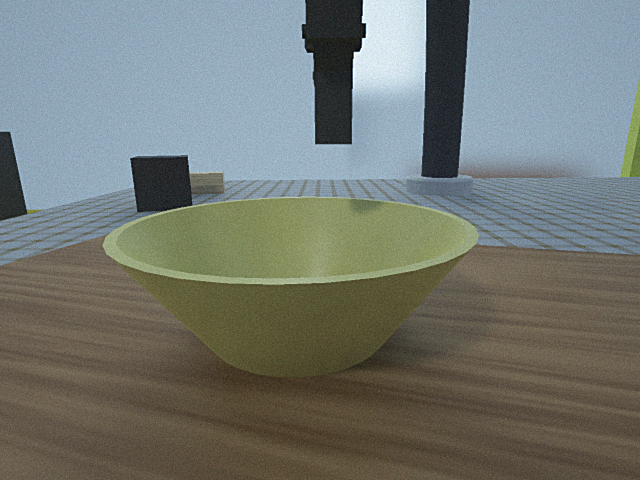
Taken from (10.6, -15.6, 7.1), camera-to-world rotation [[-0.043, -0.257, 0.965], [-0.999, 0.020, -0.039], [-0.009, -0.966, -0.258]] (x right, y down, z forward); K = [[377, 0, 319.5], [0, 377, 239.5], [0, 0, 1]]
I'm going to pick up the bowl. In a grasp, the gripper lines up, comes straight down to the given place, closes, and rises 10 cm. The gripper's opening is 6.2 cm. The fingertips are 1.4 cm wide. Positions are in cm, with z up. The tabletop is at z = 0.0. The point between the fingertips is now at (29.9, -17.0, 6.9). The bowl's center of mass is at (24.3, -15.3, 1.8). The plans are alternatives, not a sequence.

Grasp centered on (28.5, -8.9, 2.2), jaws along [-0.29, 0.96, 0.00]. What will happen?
A finger hits the bowl on the way in.

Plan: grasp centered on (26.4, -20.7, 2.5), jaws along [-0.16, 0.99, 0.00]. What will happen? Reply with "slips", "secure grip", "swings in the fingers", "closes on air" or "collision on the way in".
swings in the fingers

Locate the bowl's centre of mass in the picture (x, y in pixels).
(297, 281)
